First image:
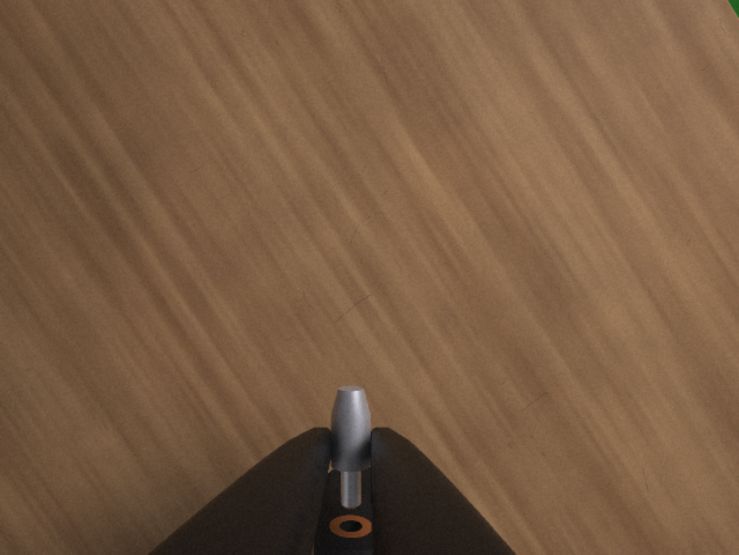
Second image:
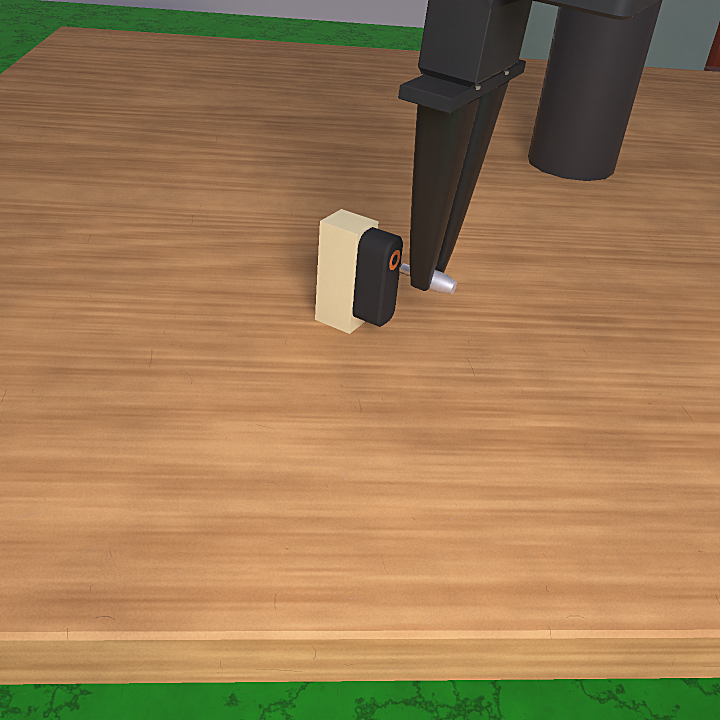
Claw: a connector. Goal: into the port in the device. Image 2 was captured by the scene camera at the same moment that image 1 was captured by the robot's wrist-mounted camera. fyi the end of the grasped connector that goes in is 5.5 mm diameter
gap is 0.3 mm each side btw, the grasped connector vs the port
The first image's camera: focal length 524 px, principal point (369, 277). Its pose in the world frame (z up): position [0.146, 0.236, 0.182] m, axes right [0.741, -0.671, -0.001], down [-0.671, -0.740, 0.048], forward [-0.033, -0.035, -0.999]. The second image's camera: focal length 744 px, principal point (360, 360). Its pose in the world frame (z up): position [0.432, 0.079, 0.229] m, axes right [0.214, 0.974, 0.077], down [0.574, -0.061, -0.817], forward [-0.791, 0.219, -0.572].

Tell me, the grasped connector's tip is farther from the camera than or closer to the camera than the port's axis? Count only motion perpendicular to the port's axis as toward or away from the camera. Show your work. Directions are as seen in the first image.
The first image: leading end at (350, 505), port at (350, 526)
The second image: leading end at (400, 267), port at (394, 260)
Let g be the gap along the axis, d the offset away from the first image's camera, and s the offset to the right in the first image
s ≈ -0.2 mm
In the first image it looks 4.9 mm out along the axis: 0.88 g + 0.47 d = 4.9
In the second image it looks 2.6 mm across the axis (down is positive): 0.86 d + 0.51 s = 2.6
Solving: g = 3.9 mm, d = 3.1 mm
=> farther
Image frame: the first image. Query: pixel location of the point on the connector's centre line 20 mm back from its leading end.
(350, 431)
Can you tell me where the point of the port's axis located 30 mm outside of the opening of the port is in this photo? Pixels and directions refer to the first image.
(355, 412)
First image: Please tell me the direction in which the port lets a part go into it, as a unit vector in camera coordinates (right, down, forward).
[-0.04, 1.00, 0.05]
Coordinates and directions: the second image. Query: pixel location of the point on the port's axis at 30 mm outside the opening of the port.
(445, 277)
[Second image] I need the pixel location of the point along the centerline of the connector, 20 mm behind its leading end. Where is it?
(434, 280)
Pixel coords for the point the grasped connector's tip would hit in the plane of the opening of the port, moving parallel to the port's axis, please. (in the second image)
(394, 265)
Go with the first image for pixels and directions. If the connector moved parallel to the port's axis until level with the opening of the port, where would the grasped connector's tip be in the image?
(350, 519)
